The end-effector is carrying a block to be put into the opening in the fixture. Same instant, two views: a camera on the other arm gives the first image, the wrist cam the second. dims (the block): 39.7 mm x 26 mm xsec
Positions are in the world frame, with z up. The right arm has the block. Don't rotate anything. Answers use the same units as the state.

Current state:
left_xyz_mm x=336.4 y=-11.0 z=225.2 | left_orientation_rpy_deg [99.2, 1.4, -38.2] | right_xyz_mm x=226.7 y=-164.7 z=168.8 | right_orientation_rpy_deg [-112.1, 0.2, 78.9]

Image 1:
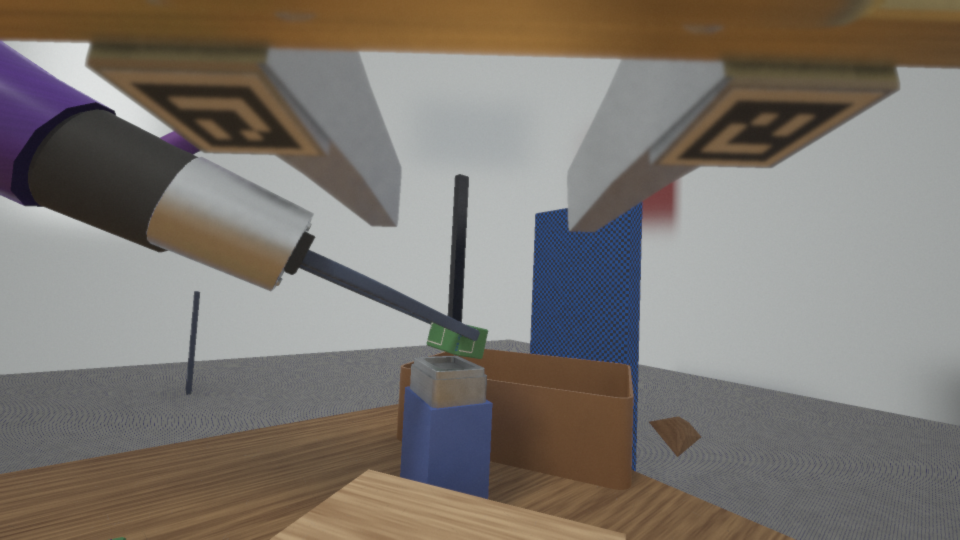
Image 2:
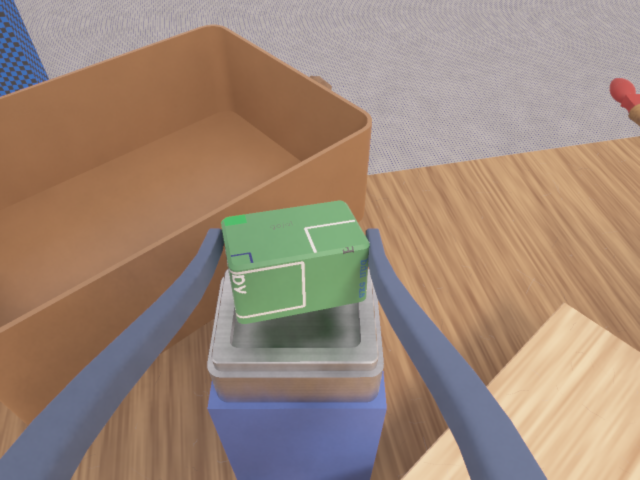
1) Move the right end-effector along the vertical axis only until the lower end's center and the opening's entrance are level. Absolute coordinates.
x=226.7 y=-164.7 z=161.2
